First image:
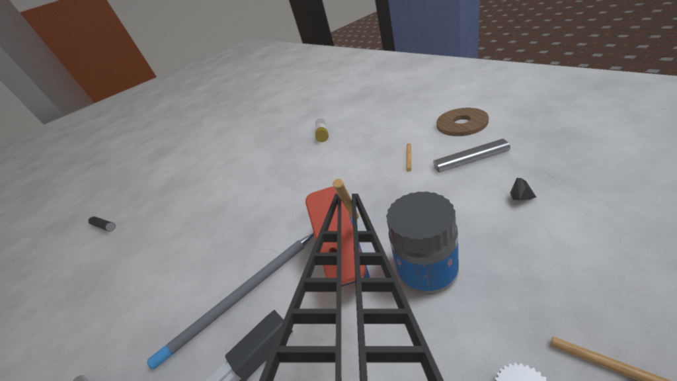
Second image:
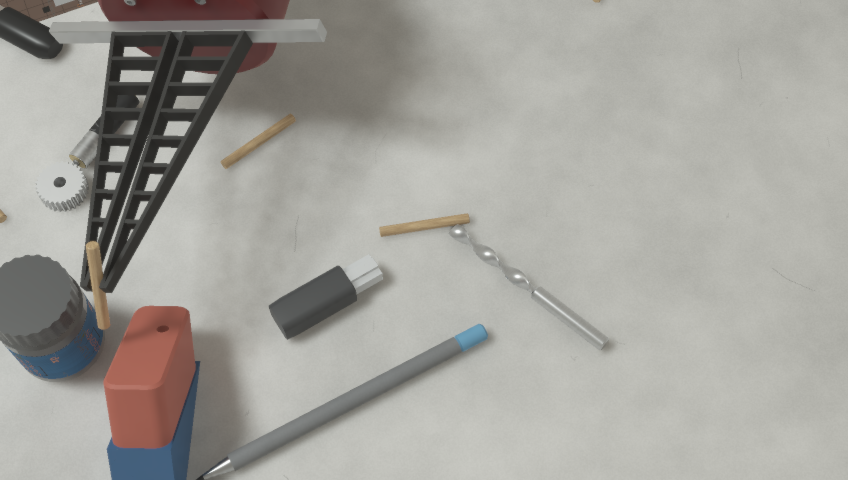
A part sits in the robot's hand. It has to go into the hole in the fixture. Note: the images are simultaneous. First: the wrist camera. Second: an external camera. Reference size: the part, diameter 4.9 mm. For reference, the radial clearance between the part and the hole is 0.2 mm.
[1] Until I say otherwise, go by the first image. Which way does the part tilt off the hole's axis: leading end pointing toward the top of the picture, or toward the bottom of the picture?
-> Down
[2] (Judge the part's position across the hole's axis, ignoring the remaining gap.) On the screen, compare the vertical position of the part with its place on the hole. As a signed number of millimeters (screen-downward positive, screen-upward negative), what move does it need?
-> +19 mm
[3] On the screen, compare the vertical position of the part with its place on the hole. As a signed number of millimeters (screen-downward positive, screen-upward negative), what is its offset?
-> -19 mm
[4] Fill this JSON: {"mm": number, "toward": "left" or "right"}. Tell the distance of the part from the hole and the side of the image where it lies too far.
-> {"mm": 15, "toward": "right"}
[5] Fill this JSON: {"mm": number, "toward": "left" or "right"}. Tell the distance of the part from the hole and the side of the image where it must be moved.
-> {"mm": 15, "toward": "left"}
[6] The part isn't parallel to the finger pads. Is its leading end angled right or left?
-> Right
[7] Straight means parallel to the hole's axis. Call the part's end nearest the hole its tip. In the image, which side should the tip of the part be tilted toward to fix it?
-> Left
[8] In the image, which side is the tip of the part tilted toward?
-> Right
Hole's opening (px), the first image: [332, 251]
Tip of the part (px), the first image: [355, 216]
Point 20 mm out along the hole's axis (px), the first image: [327, 247]
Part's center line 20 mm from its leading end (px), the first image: [347, 202]
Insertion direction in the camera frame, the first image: [0.12, 0.28, 0.95]
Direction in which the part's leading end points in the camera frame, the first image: [0.23, 0.42, 0.88]
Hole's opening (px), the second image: [162, 328]
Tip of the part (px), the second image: [104, 325]
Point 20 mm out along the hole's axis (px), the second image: [157, 288]
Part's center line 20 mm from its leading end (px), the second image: [98, 289]
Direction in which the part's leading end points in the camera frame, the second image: [-0.07, 0.77, 0.63]
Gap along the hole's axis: 10 mm
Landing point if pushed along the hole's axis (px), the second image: [107, 347]
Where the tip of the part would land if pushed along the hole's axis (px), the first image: [356, 220]
